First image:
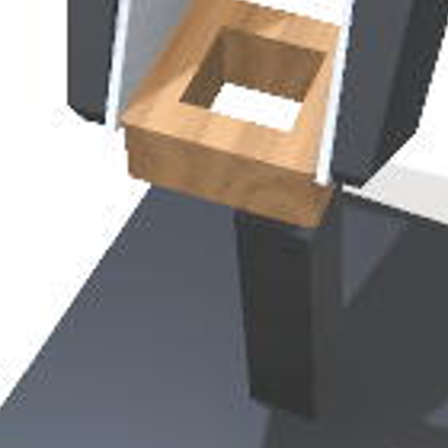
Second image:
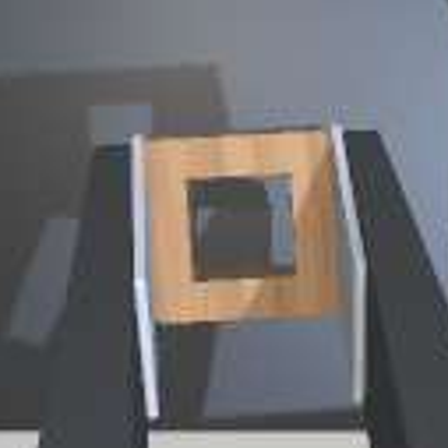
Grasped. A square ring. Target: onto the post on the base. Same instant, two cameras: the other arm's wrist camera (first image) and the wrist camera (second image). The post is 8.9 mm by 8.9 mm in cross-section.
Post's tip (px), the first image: (288, 198)
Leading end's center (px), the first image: (256, 133)
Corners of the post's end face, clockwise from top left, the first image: (268, 157), (342, 181), (309, 240), (233, 214)
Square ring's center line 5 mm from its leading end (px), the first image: (255, 98)
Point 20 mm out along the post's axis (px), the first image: (282, 68)
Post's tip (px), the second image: (234, 246)
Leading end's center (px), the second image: (242, 217)
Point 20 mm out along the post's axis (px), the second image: (236, 270)
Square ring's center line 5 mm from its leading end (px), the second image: (241, 223)
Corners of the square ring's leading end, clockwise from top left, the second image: (147, 134), (325, 124), (335, 299), (159, 309)
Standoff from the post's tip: 15.4 mm
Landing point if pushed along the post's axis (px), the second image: (240, 202)
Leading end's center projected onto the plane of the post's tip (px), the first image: (262, 231)
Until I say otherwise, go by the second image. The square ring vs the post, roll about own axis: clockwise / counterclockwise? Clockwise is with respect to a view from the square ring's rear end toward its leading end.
Counterclockwise
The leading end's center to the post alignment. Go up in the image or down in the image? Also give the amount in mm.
Down, 5.2 mm
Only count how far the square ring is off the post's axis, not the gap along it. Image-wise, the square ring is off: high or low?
High
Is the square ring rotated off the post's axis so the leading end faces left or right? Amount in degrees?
Right, 1.5°
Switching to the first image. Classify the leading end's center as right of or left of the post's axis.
Left
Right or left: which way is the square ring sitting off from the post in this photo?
left
